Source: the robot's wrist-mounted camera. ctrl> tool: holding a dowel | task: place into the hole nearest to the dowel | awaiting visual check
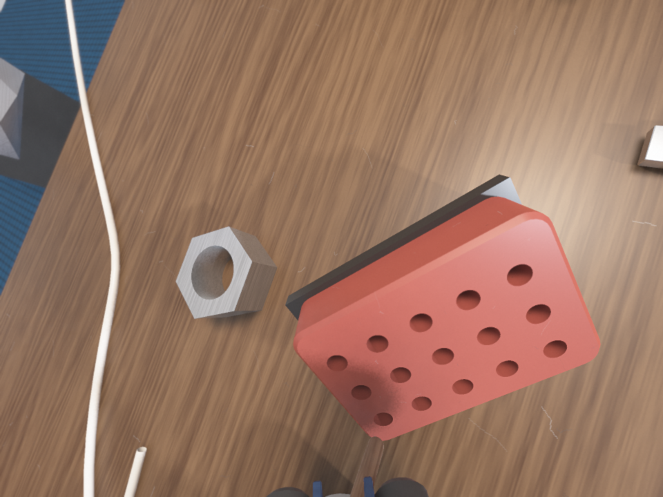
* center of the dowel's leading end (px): (377, 439)
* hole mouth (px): (383, 419)
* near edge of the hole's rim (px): (382, 412)
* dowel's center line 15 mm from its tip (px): (362, 490)
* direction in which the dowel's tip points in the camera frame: [0.41, -0.32, 0.86]
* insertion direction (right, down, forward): [0.04, -0.37, 0.93]
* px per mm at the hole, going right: 3.2
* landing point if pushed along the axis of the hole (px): (375, 421)

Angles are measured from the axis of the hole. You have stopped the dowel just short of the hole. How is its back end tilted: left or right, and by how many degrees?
Left, 21.3°

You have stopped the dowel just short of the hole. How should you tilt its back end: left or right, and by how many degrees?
Right, 21.3°

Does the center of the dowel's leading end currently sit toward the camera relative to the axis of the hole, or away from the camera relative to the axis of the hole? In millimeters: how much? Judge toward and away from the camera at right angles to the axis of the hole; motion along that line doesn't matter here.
away, 0.9 mm

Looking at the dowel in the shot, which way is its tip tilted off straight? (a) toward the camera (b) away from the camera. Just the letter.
b
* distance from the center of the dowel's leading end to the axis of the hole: 2.6 mm
